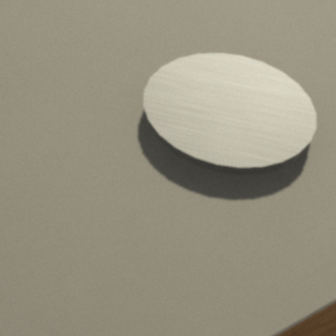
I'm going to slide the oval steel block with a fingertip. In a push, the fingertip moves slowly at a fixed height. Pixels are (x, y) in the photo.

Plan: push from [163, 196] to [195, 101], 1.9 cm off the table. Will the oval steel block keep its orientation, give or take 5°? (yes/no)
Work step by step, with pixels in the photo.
In the photo, it goes mostly up.
The center of mass is at [229, 114].
The push's line passes left of the center of mass.
Pushing up, left of the center of mass, turns it clockwise.
Answer: no
